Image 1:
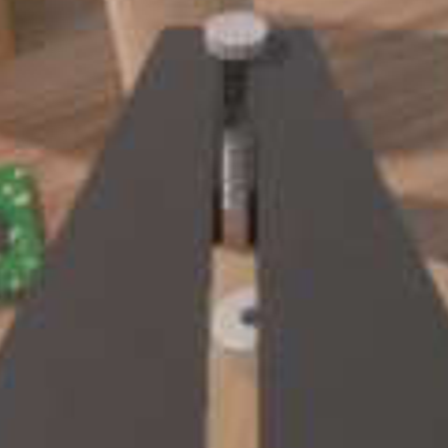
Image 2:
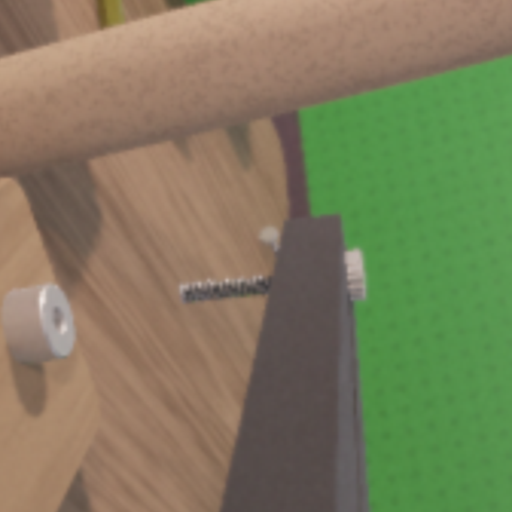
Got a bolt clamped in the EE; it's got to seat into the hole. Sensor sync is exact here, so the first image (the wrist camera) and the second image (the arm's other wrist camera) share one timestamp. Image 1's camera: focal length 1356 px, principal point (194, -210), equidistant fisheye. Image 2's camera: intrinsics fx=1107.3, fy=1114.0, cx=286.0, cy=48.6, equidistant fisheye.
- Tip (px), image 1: (234, 204)
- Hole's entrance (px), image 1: (254, 315)
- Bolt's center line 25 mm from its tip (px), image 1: (236, 38)
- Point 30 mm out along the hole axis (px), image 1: (223, 144)
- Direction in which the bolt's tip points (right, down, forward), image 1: [0.01, 0.92, 0.39]
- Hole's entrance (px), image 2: (59, 320)
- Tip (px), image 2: (181, 293)
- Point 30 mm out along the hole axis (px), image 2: (250, 283)
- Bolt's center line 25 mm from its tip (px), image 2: (353, 276)
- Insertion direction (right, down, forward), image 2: [-0.96, 0.24, 0.16]
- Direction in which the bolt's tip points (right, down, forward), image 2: [-0.99, 0.12, 0.09]
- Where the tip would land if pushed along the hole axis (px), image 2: (60, 317)
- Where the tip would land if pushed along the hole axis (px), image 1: (254, 311)

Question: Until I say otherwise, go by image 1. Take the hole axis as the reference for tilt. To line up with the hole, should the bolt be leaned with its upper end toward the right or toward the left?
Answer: Its upper end should be leaned toward the left.

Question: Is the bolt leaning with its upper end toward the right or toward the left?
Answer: Its upper end is leaning toward the right.
